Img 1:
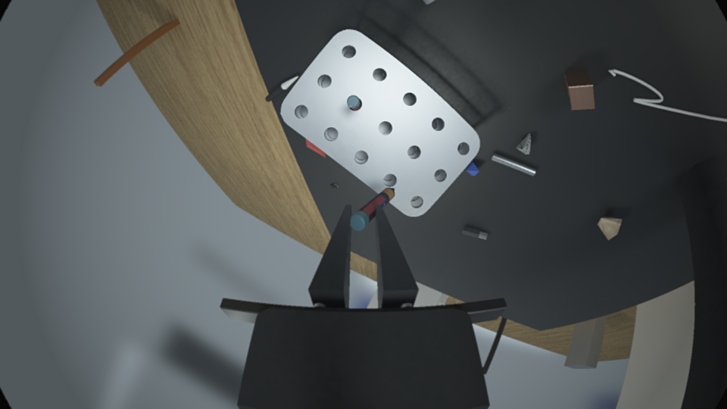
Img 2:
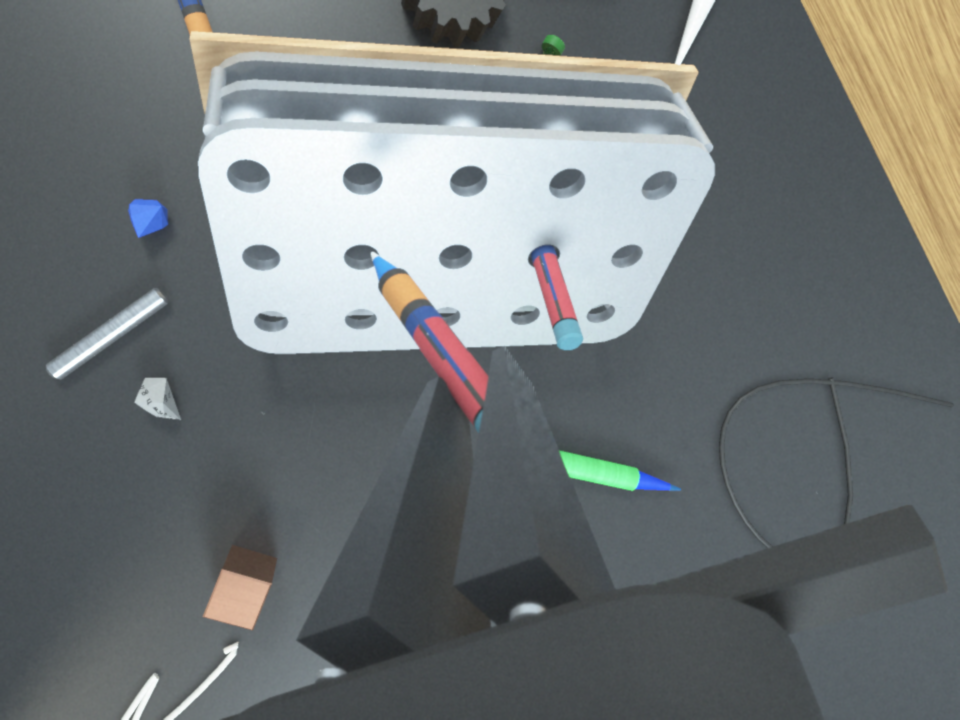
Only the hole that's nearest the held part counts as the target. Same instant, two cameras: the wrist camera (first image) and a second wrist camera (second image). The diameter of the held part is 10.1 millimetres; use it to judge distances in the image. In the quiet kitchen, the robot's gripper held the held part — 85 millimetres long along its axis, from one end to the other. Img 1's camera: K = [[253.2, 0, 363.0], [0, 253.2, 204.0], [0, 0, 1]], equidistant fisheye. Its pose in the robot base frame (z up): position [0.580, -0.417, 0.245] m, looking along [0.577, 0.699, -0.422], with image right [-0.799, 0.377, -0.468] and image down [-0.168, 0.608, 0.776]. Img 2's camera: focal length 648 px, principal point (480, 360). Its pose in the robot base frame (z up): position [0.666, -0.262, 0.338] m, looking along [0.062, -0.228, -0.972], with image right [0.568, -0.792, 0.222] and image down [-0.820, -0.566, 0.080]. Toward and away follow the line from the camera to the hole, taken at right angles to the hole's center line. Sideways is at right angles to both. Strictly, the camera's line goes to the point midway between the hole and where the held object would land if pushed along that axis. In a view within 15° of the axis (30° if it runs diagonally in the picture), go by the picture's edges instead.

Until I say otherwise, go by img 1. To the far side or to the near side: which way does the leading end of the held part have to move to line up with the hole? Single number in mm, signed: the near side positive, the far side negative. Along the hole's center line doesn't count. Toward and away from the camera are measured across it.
-2
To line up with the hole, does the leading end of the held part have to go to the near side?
no
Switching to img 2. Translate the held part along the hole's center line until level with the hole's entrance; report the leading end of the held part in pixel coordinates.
(365, 182)
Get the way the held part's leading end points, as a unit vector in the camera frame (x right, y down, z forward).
[-0.48, -0.61, 0.63]
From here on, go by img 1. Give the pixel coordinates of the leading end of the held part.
(394, 188)
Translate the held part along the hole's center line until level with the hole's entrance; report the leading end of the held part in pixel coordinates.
(390, 178)
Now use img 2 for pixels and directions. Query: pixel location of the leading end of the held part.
(372, 253)
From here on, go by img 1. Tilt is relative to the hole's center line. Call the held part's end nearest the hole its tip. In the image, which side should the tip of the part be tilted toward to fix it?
Left
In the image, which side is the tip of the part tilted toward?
Right
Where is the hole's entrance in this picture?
(390, 180)
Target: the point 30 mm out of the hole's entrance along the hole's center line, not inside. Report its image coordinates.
(393, 188)
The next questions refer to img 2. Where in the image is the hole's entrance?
(362, 179)
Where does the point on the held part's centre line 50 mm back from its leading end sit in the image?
(442, 348)
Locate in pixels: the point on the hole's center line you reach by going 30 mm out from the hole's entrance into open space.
(368, 239)
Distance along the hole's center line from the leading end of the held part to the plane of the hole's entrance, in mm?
35 mm
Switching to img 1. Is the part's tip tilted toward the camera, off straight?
No.
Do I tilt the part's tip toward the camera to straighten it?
Yes.
